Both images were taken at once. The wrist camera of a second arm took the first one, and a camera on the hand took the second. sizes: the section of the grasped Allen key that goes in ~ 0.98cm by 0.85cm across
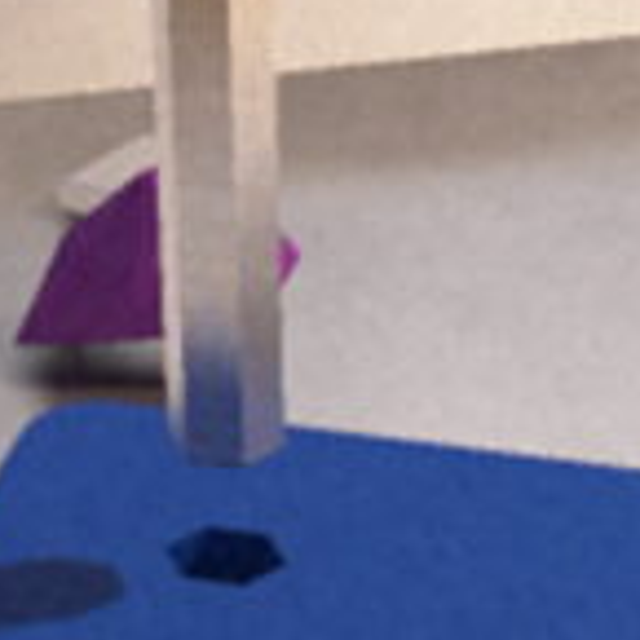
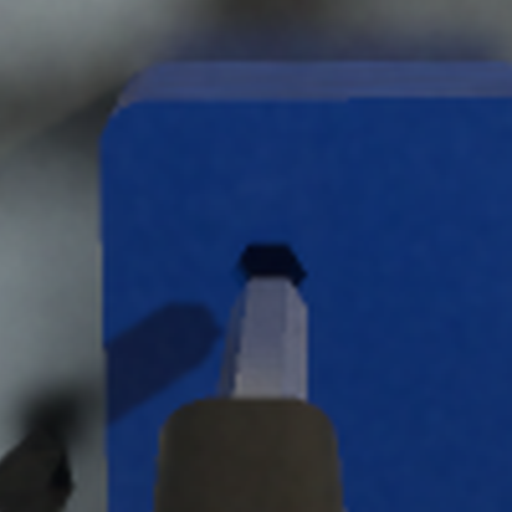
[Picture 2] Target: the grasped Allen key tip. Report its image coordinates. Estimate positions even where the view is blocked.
(269, 308)
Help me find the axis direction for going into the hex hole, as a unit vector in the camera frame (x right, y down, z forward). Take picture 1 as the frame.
[0.07, 0.90, 0.44]
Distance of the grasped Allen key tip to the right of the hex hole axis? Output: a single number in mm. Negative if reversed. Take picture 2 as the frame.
+0.1
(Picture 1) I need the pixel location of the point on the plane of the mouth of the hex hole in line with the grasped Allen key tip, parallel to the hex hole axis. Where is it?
(225, 557)
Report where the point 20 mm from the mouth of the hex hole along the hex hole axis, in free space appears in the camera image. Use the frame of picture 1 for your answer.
(228, 347)
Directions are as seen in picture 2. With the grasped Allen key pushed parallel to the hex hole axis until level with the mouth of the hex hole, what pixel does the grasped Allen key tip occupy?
(268, 276)
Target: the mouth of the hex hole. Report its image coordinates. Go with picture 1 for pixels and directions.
(225, 555)
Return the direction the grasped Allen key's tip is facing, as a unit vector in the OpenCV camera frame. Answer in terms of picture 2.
[0.05, -0.15, 0.99]
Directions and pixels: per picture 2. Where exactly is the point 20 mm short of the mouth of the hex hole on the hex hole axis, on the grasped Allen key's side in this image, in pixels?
(269, 335)
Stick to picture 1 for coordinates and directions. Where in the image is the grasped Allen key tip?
(226, 446)
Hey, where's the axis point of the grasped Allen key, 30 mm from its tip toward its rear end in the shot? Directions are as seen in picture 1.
(215, 117)
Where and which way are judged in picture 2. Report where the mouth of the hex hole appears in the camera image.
(268, 274)
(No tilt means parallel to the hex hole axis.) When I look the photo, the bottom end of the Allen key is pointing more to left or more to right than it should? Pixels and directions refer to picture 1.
right
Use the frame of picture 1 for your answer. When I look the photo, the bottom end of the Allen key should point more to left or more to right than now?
left
